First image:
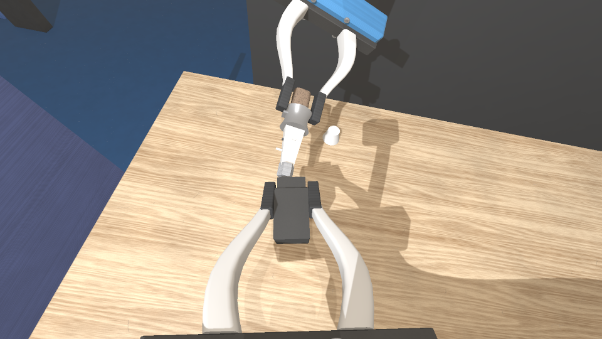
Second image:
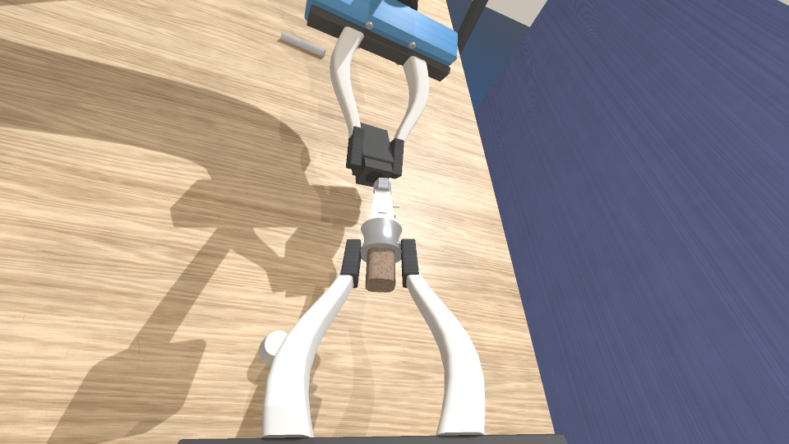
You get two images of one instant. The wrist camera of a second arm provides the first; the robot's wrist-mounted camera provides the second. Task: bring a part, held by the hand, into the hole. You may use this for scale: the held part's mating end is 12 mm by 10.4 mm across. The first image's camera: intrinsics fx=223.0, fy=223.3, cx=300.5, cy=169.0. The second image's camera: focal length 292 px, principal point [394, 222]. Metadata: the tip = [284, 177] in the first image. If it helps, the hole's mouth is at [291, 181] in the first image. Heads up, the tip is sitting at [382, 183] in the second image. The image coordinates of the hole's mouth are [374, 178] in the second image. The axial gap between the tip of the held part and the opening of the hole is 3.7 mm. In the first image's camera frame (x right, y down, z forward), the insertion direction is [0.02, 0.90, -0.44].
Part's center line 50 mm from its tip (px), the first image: [296, 121]
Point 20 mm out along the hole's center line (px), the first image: [291, 158]
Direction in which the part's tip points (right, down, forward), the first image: [-0.17, 0.91, -0.37]
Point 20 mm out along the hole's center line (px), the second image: [377, 201]
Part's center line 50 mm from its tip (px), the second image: [381, 240]
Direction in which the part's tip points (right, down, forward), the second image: [-0.01, -0.74, 0.67]
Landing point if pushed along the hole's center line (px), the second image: [381, 179]
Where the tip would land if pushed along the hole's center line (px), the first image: [284, 181]

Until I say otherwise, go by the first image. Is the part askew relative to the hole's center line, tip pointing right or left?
Left

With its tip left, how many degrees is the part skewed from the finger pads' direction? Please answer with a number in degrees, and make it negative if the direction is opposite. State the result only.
0

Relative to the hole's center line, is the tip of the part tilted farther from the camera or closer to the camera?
Farther

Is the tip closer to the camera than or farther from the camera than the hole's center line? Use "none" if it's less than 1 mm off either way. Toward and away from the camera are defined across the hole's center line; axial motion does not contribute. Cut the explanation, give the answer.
none

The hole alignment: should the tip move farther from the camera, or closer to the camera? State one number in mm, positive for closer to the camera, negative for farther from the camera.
0

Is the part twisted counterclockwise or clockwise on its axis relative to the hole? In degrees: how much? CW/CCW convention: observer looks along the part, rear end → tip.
Counterclockwise, 18°

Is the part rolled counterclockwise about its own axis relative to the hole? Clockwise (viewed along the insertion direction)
Yes
